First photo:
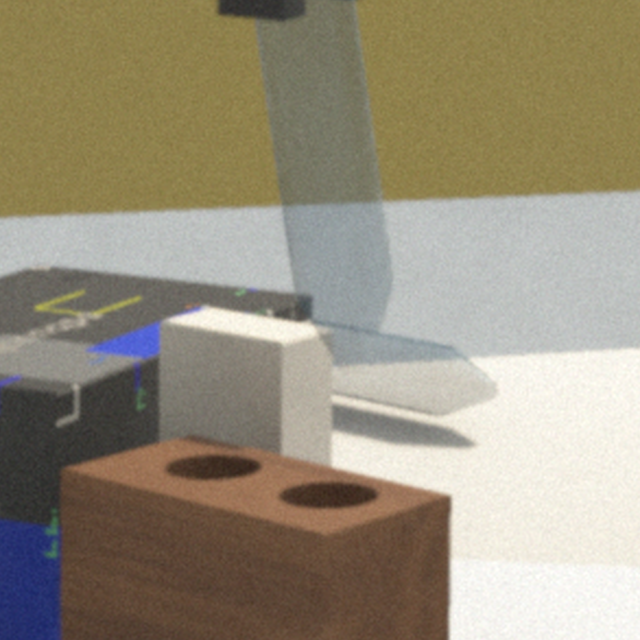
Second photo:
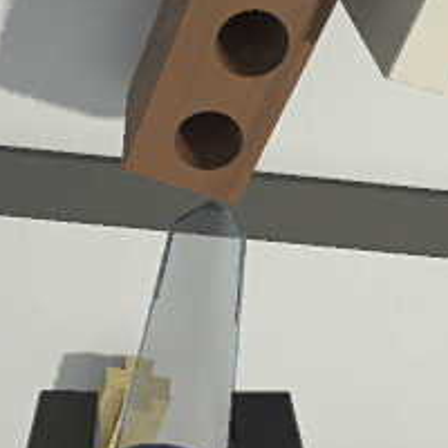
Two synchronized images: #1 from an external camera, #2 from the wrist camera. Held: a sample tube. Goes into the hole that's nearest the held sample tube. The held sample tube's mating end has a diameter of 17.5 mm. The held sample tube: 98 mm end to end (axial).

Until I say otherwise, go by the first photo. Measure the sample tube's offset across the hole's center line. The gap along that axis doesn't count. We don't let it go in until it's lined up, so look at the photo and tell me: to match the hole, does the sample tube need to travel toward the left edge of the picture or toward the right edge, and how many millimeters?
Toward the left edge, 5 mm

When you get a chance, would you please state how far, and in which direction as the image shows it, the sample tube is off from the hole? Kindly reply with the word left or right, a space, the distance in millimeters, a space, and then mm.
right 5 mm

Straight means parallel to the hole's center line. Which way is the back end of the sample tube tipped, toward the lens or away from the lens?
Toward the lens

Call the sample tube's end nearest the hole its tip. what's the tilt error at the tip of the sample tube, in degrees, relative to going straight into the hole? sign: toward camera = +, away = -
-5°

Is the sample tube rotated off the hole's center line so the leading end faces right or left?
right

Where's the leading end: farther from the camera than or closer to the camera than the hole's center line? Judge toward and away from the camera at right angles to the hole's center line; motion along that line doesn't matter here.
closer

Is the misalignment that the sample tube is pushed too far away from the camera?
No
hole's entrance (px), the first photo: (328, 495)
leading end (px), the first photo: (356, 372)
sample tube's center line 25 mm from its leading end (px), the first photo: (337, 238)
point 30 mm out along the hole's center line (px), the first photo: (329, 330)
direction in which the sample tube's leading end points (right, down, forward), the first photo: [0.11, 0.97, 0.19]
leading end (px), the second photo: (212, 208)
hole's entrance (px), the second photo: (208, 141)
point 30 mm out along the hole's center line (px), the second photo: (215, 207)
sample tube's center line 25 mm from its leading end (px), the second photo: (202, 267)
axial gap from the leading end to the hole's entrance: 23 mm
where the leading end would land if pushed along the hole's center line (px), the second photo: (207, 158)
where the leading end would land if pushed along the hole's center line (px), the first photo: (355, 498)
